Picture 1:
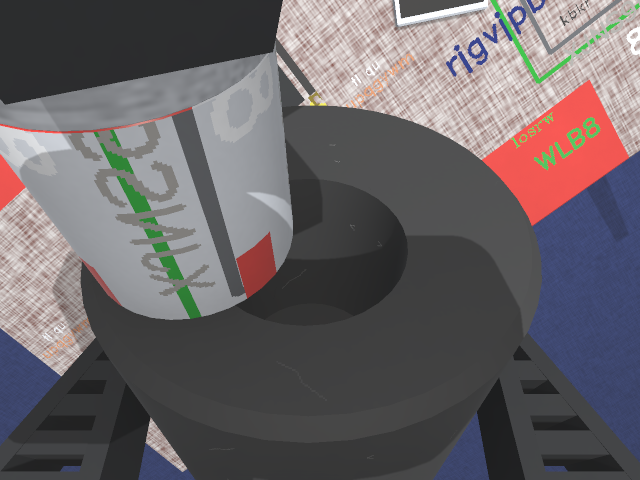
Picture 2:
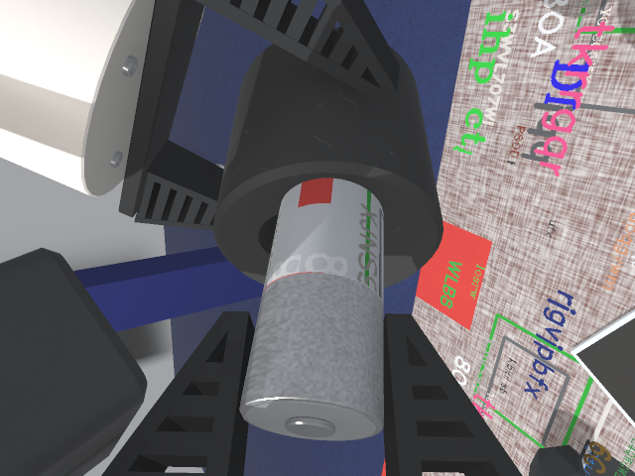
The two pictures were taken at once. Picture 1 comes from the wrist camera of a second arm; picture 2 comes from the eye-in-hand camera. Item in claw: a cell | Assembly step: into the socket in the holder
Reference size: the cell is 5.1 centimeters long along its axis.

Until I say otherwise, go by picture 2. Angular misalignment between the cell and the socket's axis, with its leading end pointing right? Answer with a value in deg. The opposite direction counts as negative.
4

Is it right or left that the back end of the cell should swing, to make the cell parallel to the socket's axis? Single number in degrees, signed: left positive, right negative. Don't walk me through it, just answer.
-4

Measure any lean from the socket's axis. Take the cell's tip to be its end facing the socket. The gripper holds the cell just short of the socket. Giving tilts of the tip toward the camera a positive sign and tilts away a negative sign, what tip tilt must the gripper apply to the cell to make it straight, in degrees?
+3°

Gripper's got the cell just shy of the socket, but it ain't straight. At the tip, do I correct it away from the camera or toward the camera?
Toward

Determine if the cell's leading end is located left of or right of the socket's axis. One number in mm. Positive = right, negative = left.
6

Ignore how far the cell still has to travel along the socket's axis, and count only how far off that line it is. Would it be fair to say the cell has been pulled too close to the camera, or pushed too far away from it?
pulled

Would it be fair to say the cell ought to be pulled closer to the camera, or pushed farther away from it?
pushed
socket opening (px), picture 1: (307, 240)
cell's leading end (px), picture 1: (196, 234)
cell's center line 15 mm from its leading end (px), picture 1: (162, 144)
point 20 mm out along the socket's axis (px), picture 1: (302, 104)
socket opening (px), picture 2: (306, 240)
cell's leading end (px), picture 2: (331, 214)
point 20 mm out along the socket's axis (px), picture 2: (304, 305)
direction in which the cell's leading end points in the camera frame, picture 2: [0.09, -0.78, 0.62]
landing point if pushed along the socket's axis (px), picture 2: (331, 210)
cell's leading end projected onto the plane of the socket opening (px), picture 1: (198, 241)

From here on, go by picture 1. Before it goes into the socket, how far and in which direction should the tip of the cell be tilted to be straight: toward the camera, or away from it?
5° toward the camera

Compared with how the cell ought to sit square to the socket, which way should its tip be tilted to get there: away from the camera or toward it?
Toward it
